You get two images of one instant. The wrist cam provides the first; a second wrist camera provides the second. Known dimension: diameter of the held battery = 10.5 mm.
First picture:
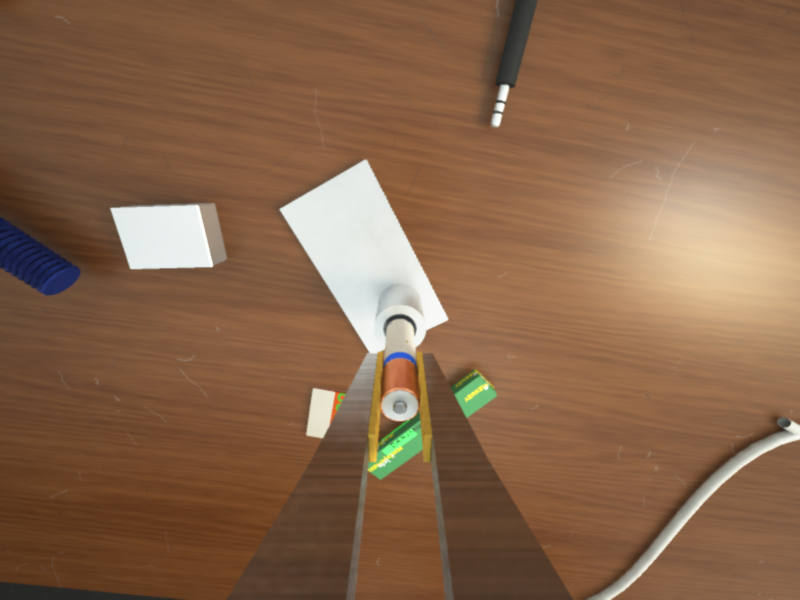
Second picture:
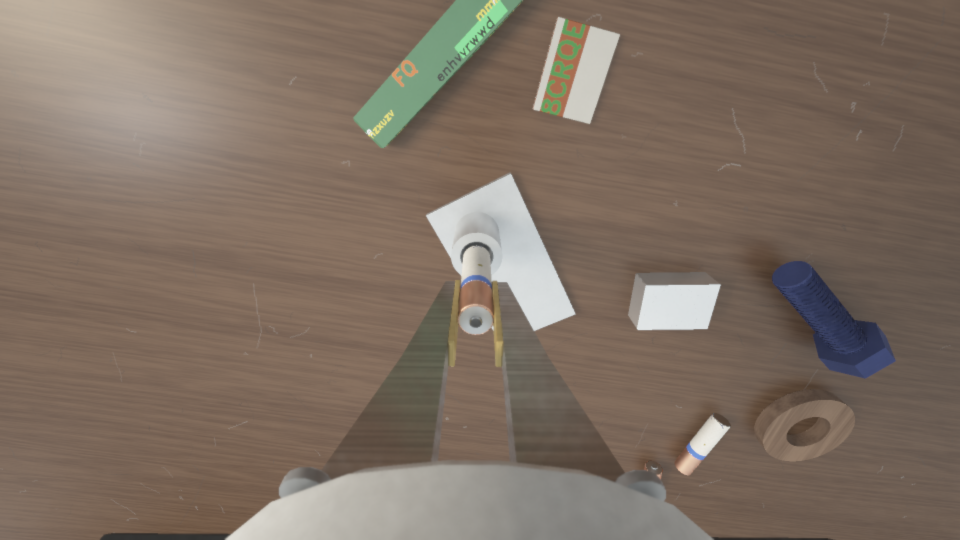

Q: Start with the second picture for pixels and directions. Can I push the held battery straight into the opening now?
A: Yes. It's lined up and straight, so push it straight in.
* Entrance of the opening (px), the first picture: (399, 329)
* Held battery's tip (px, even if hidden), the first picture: (399, 330)
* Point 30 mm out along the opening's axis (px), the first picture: (399, 372)
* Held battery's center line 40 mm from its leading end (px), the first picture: (400, 396)
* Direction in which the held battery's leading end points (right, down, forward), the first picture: [0.00, -0.35, 0.94]
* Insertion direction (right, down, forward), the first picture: [0.00, -0.35, 0.94]
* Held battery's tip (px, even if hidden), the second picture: (476, 257)
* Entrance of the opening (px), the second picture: (476, 256)
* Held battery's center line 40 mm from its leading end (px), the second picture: (475, 313)
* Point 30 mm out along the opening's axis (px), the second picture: (476, 294)
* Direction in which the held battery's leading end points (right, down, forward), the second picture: [0.00, -0.44, 0.90]
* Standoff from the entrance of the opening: 0.001 m
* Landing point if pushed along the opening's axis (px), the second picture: (476, 256)
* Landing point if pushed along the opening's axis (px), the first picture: (399, 329)
